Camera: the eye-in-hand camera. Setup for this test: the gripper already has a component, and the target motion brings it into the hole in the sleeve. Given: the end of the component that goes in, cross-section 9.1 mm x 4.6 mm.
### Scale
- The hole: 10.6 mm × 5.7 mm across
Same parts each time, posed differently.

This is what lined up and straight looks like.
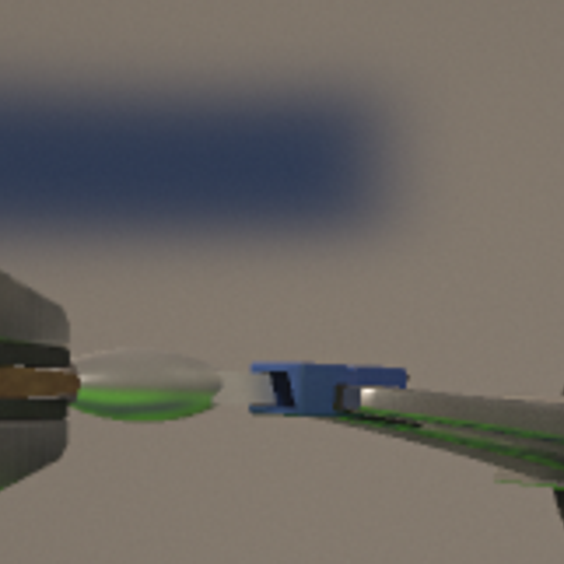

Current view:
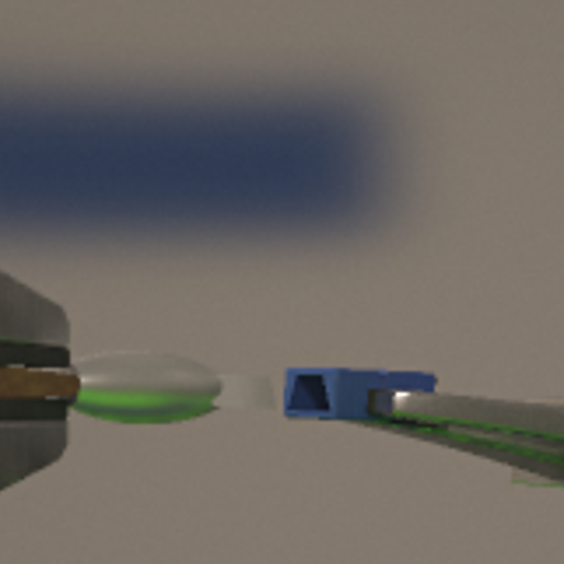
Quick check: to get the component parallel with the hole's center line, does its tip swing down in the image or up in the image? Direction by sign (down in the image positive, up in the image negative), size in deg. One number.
-1
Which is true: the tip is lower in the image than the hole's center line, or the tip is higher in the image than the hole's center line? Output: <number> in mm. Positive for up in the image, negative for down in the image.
0.0
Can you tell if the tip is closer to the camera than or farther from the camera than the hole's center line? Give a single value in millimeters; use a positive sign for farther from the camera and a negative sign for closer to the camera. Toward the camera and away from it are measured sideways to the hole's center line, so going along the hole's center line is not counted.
-0.1
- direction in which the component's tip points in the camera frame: [0.70, 0.00, 0.71]

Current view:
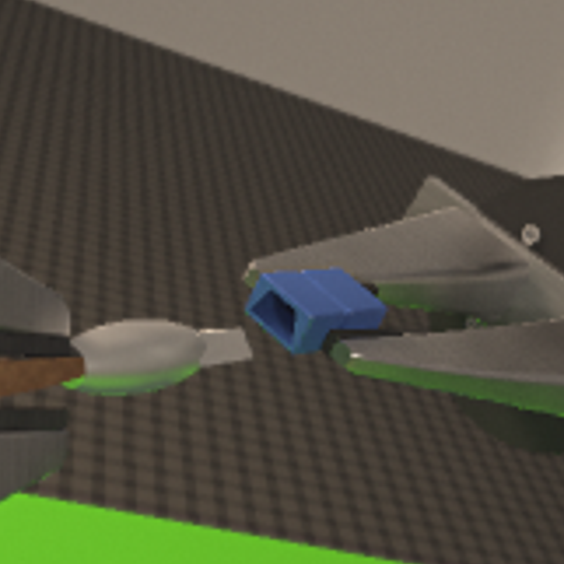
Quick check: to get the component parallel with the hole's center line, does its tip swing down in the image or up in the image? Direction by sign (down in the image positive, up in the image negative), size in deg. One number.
0
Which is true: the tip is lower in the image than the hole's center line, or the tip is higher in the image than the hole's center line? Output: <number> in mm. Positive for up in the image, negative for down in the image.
-3.7
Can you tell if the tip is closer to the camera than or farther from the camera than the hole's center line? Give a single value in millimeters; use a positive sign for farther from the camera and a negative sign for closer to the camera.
-2.6
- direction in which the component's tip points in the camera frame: [0.55, -0.17, 0.82]

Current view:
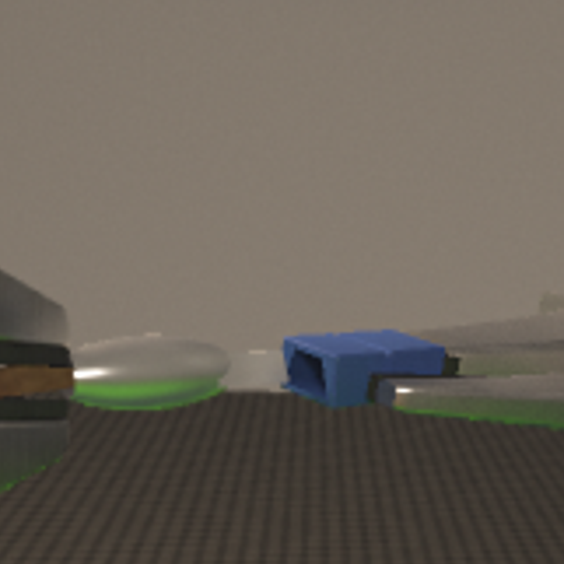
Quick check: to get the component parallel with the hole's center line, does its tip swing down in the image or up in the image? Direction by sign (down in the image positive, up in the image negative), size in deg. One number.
-2
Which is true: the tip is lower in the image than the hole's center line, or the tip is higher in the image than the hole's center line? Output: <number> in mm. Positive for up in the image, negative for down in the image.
1.3
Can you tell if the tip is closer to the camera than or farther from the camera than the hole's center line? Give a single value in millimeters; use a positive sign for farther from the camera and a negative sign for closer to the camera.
3.3
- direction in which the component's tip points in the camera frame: [0.79, -0.09, 0.60]

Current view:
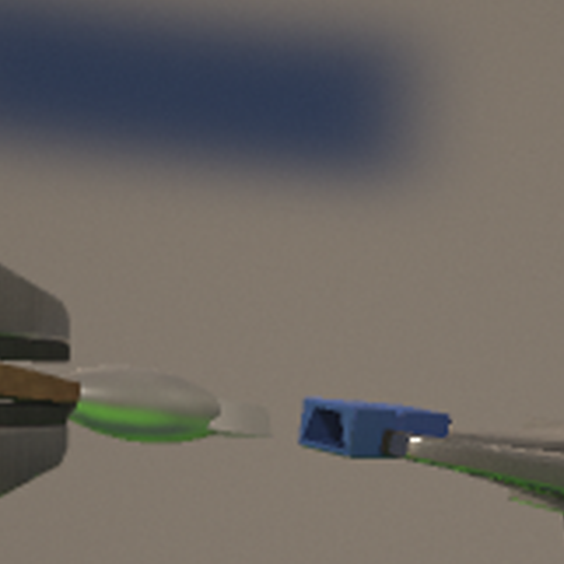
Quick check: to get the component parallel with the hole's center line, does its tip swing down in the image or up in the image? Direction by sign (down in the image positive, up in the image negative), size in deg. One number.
-4
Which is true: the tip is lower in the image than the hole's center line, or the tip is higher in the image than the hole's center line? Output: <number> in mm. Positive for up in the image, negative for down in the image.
0.0
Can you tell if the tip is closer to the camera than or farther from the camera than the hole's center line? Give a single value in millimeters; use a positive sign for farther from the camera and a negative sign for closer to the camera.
0.4
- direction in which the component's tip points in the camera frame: [0.69, 0.11, 0.72]

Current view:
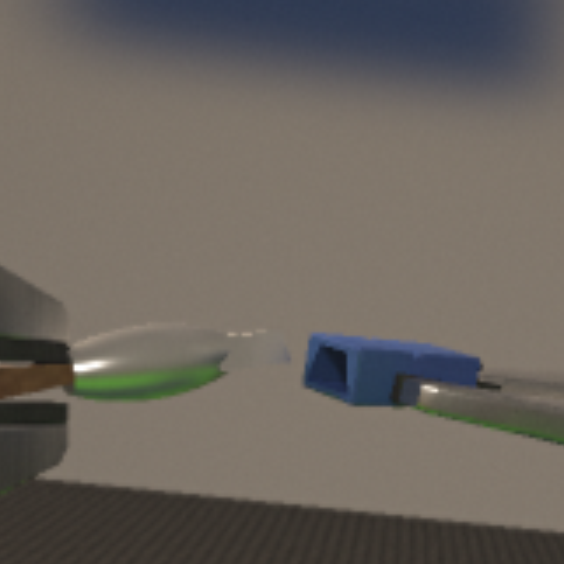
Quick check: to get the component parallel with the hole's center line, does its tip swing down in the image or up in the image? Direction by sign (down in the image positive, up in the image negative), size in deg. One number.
11
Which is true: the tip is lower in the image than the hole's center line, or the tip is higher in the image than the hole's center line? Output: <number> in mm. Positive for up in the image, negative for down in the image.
2.5
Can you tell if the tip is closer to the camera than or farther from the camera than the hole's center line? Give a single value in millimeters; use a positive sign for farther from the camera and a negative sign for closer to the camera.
11.4
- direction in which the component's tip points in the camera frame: [0.80, -0.17, 0.58]
